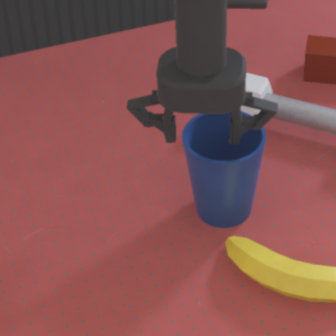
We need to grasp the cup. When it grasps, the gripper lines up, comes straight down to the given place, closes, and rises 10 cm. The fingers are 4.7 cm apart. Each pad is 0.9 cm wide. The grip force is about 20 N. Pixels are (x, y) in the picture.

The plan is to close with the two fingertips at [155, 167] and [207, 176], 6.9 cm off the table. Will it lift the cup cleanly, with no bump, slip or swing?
No.
